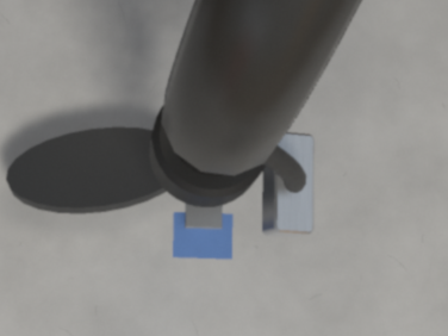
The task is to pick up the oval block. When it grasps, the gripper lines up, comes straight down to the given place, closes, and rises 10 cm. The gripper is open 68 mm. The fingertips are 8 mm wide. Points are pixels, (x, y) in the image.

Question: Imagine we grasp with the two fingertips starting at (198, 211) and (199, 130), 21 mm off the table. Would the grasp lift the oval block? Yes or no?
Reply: No
